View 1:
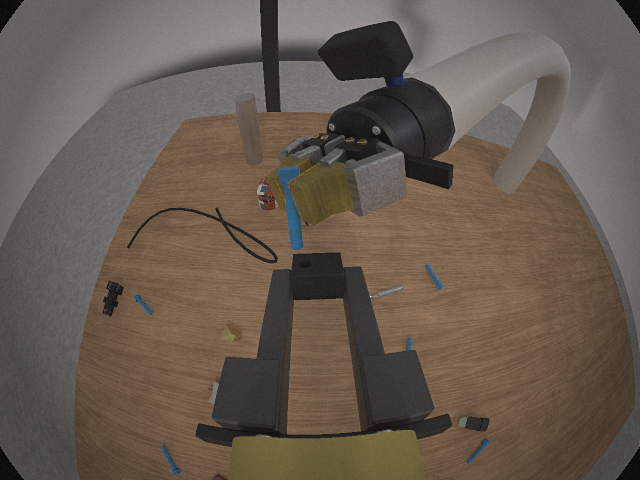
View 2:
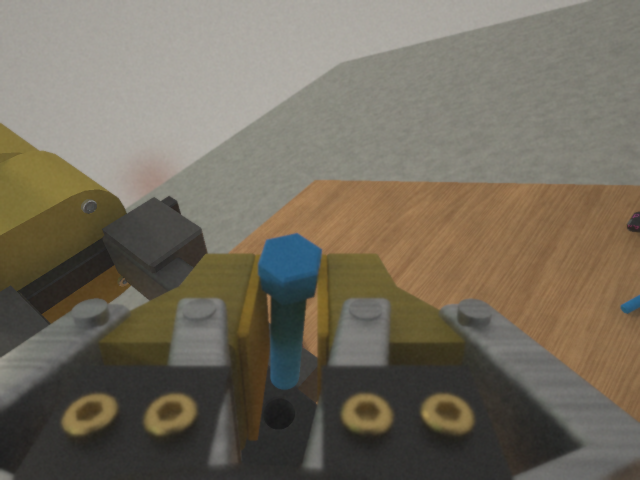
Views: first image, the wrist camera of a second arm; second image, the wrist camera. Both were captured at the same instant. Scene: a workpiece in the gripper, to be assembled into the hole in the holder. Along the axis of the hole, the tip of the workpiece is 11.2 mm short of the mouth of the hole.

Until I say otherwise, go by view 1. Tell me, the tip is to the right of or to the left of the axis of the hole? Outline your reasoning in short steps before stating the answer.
Tip at [297, 247], hole at [305, 263]
Gap along the axis ≈ 11.2 mm
Pushed straight in, it lands at [298, 264]
Its miss has a component of 6.8 px to the left
Scale that way ≈ 1.75 px/mm
Offset = 6.8 / 1.75 = 3.9 mm
Answer: left
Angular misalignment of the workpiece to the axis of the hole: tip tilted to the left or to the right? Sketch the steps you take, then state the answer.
Tip at [297, 247]
30 mm back along its center line: [291, 194]
If it were straight, that would be at [293, 194]
The difference has a component of 2.0 px to the left
At about 2.03 px/mm, that's 2.0 / 2.03 = 1.0 mm
Its rear end leans asin(1.0 / 30) = 2° that way, so its tip points to the right
Answer: right
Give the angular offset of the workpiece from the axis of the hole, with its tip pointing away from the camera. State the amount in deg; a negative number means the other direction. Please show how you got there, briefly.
If it were straight, the workpiece would be seen about 60° from end-on
It's seen about 62° from end-on
Its rear end leans 62 - 60 = 2° further from the camera, so its tip points nearer to the camera
Answer: -2
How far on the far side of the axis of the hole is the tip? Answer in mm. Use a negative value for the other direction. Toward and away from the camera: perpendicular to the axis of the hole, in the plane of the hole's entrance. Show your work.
View 1: tip at [297, 247], hole at [305, 263]
View 2: tip at [284, 377], hole at [279, 413]
Let g be the gap along the axis, d the offset away from view 1's camera, and s the offset to the right in view 1
s ≈ -3.9 mm
In view 1 it looks 8.8 mm out along the axis: 0.83 g + 0.56 d + 0.01 s = 8.8
In view 2 it looks 7.5 mm out along the axis: 0.39 g - 0.63 d - 0.67 s = 7.5
Solving: g = 11.2 mm, d = -0.8 mm
Answer: -0.8
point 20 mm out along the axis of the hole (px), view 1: [303, 232]
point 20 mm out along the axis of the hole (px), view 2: [275, 374]
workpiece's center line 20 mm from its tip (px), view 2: [287, 330]
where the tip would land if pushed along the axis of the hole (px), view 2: [286, 398]
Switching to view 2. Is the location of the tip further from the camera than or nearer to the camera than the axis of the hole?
further
